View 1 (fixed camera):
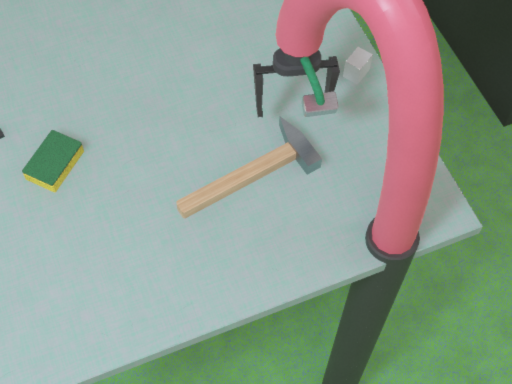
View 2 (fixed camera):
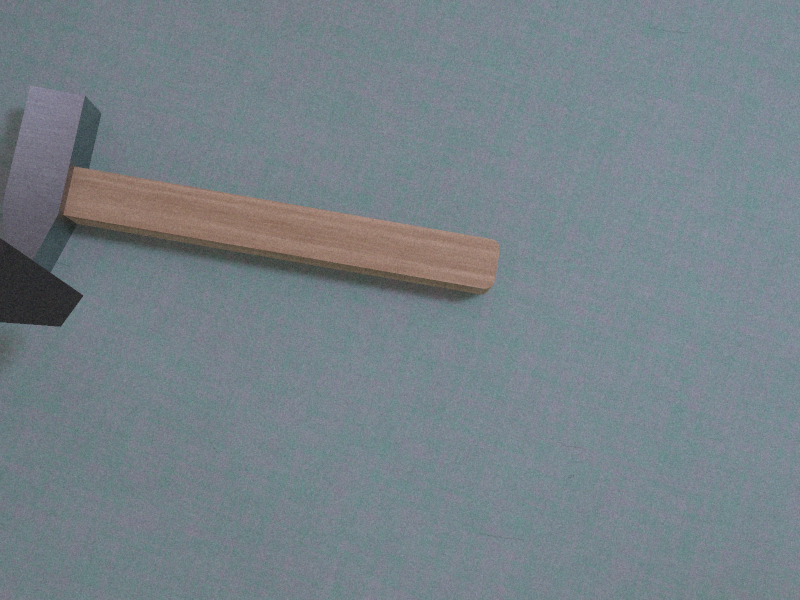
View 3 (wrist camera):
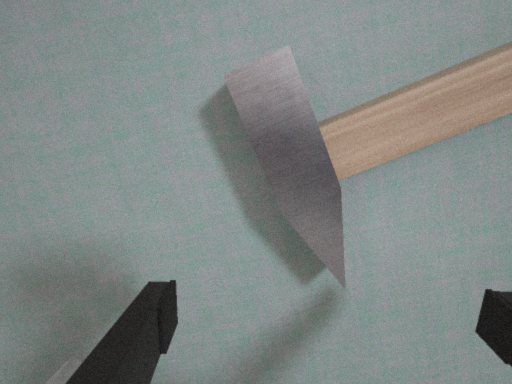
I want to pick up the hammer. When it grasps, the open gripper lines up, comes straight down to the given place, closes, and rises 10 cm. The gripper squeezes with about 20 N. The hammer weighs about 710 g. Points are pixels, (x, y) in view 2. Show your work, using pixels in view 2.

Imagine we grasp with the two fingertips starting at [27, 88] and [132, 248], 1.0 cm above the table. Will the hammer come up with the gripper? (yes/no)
Way in: clear.
The fingers overlap it by 2.0 cm from their tips.
Width at the pads: 9.2 cm
Once gripped, the pads press on it about 15° from head-on.
Weight: about 710 g
Center of mass: [75, 187], 1.3 cm horizontally from the middle of where it's gripped
The pads can hold that.
Answer: yes
